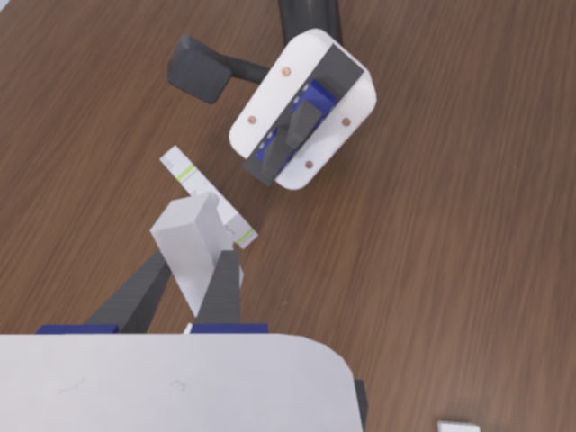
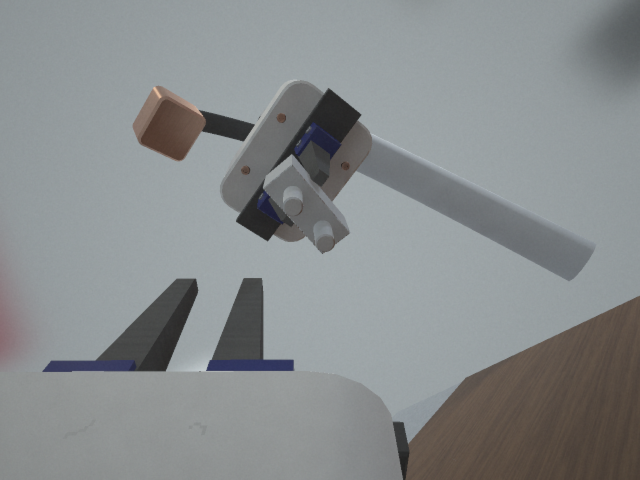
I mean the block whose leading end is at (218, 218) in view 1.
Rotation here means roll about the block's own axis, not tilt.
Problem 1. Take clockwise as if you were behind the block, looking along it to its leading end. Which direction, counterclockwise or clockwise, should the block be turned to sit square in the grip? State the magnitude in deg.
clockwise, 14 degrees
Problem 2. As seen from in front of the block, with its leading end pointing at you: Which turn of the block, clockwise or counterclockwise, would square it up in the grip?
counterclockwise
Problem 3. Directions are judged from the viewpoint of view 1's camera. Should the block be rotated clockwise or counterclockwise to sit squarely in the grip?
clockwise
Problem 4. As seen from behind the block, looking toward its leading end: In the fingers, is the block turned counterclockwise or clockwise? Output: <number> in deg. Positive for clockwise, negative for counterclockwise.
-14
